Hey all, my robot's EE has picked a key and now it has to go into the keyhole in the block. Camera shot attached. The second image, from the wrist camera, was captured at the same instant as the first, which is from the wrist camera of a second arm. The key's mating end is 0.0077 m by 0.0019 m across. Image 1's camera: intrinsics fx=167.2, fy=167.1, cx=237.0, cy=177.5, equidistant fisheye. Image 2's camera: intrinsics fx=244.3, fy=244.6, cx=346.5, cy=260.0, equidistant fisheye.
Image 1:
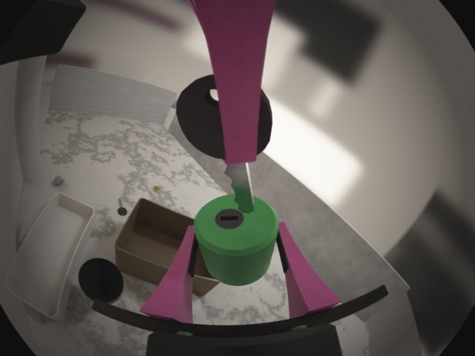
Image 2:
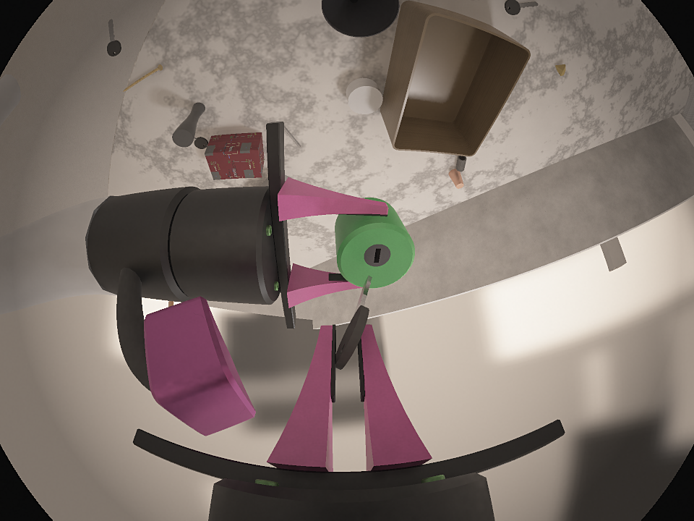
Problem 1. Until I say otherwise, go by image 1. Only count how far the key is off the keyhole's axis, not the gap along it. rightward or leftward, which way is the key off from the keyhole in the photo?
rightward
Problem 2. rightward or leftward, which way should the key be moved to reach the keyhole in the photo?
leftward
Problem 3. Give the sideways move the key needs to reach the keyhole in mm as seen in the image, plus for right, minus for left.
-7.5 mm
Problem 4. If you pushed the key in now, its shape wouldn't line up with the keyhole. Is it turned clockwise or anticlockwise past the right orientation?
It's turned clockwise past it.
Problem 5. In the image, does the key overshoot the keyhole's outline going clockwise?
Yes.
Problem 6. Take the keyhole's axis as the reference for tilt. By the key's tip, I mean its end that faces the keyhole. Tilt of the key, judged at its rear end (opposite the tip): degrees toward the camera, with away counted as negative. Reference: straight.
18°
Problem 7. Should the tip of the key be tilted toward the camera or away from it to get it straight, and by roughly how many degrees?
Toward the camera, 18°
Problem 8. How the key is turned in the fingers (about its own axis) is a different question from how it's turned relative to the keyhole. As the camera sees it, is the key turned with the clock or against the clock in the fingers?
with
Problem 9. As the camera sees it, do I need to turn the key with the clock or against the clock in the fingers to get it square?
against
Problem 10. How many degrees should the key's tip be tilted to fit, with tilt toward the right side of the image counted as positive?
-8°
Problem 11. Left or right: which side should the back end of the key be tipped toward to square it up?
Right
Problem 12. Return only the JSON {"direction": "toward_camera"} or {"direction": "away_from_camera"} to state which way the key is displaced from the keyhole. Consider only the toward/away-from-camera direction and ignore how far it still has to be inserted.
{"direction": "toward_camera"}
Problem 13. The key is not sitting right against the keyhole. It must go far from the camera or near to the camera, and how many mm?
Far from the camera, by 4.5 mm.
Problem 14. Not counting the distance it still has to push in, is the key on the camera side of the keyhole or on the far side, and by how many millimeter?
On the camera side, 4.5 mm.
